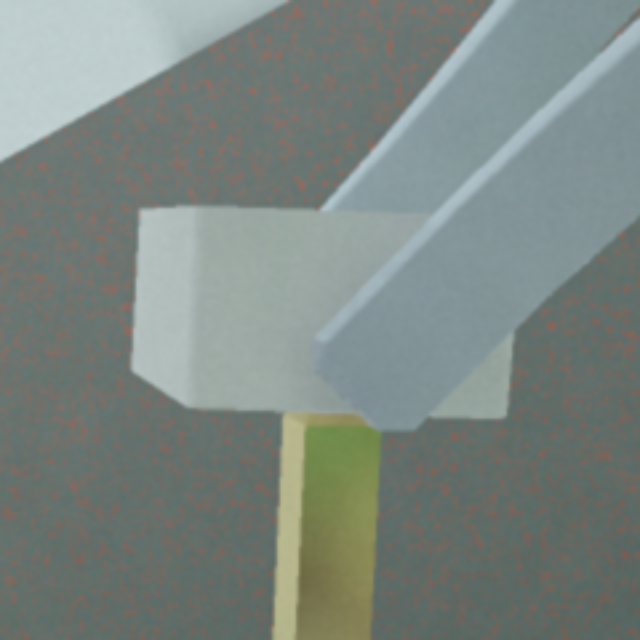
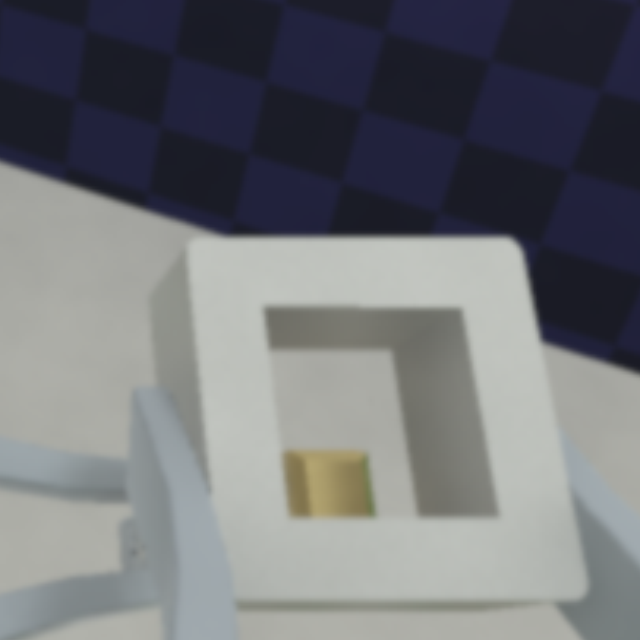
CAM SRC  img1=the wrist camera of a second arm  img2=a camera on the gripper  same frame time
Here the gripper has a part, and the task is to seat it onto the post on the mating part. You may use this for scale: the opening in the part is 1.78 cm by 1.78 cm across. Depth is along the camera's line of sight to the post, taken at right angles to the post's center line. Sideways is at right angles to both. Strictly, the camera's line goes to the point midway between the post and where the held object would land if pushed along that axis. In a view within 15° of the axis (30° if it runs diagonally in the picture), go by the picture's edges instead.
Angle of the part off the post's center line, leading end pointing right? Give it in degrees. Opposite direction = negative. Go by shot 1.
-1

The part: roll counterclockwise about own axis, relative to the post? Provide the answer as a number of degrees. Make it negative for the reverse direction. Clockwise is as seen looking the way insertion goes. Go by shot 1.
1

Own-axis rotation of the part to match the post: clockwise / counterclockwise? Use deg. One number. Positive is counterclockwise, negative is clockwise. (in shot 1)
-1

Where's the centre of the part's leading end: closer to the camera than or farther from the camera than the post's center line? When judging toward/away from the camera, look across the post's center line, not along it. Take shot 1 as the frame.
Closer

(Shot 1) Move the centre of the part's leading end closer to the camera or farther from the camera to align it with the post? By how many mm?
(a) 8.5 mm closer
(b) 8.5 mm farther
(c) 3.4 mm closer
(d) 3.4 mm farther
d
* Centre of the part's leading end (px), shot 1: (298, 392)
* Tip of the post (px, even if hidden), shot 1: (331, 409)
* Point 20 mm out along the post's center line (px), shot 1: (340, 221)
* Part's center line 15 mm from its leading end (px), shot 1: (308, 249)
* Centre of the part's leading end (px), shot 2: (315, 441)
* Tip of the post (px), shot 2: (336, 490)
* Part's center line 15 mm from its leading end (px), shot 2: (364, 416)
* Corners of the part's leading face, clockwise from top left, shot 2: (146, 287), (443, 287), (499, 611), (175, 610)
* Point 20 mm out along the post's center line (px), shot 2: (411, 458)
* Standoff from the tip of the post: 2.0 mm
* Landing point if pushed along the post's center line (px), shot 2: (309, 445)
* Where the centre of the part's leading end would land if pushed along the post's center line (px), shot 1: (298, 411)
